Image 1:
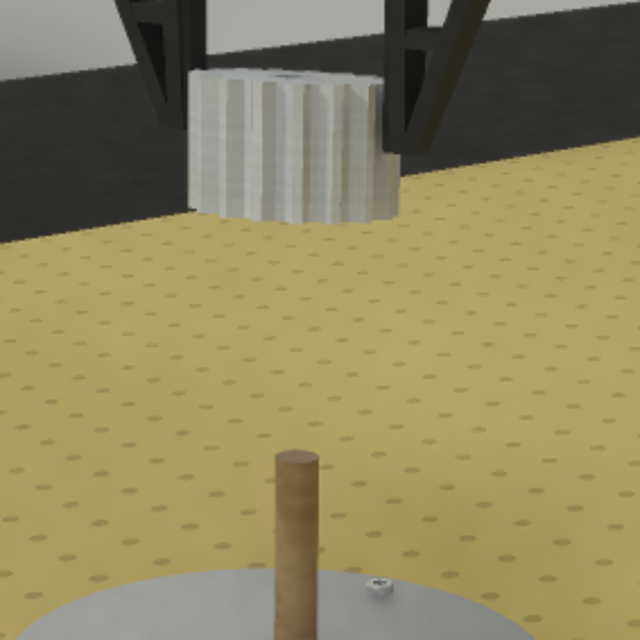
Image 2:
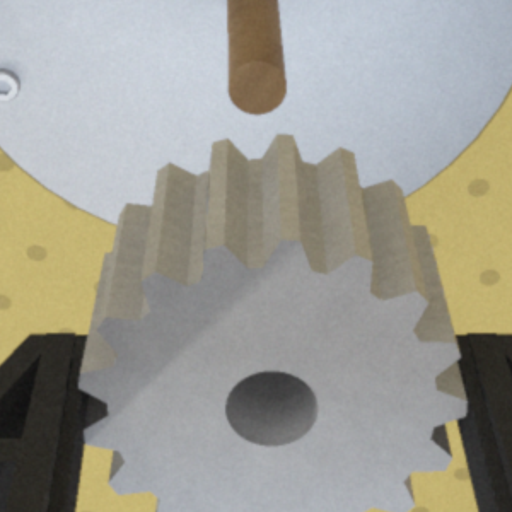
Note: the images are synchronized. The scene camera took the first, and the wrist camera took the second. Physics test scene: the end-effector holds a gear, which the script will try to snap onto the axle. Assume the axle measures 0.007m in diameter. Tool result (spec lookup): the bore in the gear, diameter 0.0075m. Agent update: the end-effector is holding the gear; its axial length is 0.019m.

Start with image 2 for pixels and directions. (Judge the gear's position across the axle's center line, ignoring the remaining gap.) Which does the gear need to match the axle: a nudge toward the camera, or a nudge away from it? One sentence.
It needs a nudge toward the camera.

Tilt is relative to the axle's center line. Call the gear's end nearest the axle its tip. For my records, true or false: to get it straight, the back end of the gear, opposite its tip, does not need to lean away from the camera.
False
